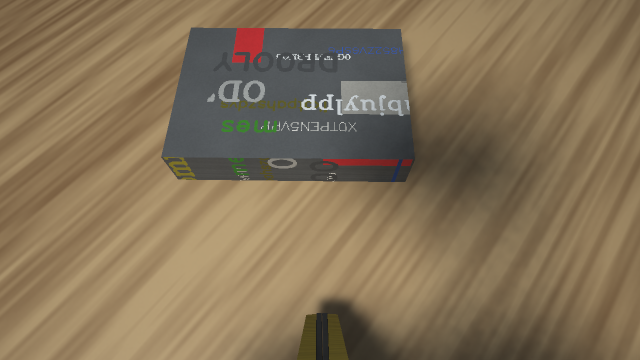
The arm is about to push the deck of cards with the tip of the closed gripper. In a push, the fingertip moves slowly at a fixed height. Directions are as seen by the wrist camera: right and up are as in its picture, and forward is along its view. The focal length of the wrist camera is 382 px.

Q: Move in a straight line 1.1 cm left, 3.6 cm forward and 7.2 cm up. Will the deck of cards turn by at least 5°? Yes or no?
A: No
